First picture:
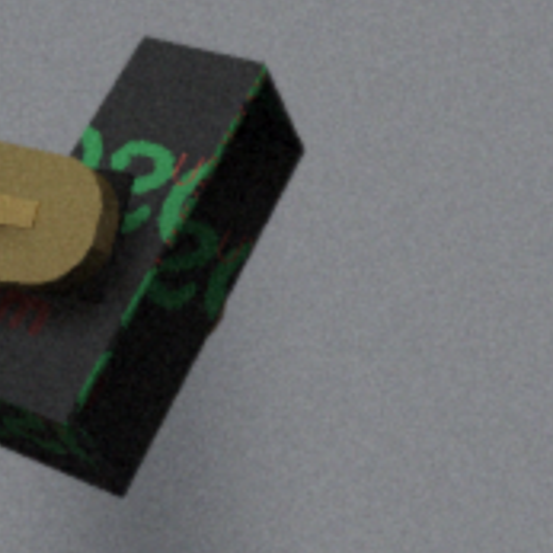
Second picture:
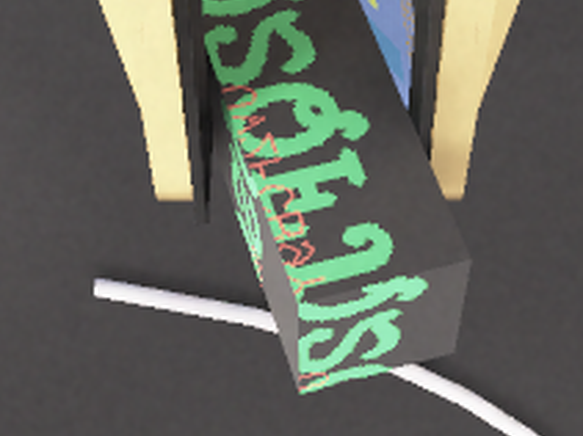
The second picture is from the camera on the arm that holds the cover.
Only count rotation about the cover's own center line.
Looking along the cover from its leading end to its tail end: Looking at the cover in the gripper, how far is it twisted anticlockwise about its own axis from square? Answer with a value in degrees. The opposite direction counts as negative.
-17.0
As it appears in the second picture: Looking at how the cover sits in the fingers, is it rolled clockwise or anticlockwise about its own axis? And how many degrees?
Anticlockwise, 17.0°
